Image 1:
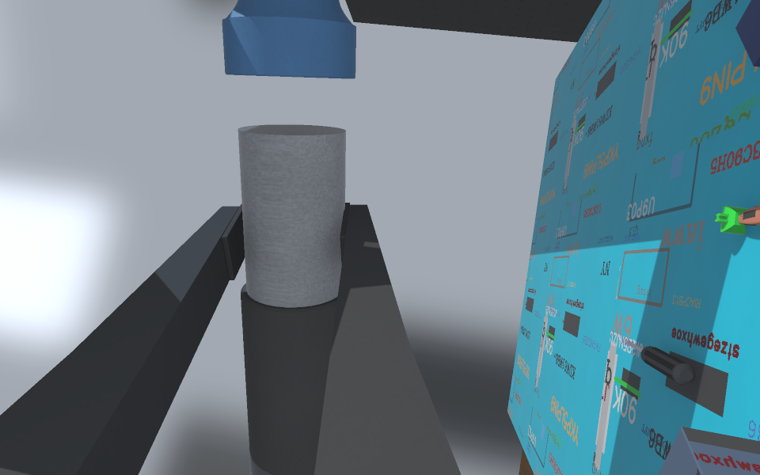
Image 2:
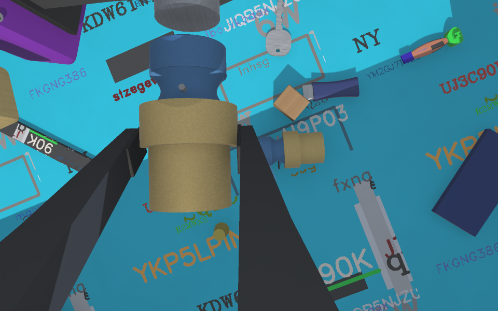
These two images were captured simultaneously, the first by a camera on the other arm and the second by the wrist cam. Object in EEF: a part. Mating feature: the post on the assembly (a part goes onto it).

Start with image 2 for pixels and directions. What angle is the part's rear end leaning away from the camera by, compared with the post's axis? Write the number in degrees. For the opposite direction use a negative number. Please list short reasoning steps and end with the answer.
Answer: If it were straight, the part would be seen about 70° from end-on
It's seen about 70° from end-on
Its rear end leans 70 - 70 = 0°
So: 0

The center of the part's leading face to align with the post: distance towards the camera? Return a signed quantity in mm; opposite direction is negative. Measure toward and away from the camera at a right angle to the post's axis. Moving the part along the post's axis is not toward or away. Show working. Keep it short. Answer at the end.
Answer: Image 2: leading end at [188, 48], post at [187, 18]
Image 1: leading end at [291, 76], post at [292, 129]
Let g be the gap along the axis, d the offset away from image 2's camera, and s the offset to the right in image 2
s ≈ 0.0 mm
In image 2 it looks 10.8 mm out along the axis: 0.91 g + 0.41 d = 10.8
In image 1 it looks 0.0 mm across the axis (right is positive): 0.84 d + 0.55 s = 0.0
Solving: g = 11.9 mm, d = 0.0 mm
So: 0.0

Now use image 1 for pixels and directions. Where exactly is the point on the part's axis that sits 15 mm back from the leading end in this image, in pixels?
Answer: [290, 5]

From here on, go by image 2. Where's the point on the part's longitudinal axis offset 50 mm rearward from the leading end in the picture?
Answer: [190, 177]

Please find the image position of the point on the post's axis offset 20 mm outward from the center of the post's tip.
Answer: [188, 69]

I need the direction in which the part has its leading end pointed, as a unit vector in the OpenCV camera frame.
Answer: [-0.02, -1.00, 0.03]

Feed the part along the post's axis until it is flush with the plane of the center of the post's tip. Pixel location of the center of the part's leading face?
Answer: [187, 18]

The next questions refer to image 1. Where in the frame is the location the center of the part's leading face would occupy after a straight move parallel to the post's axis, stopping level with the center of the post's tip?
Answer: [292, 129]
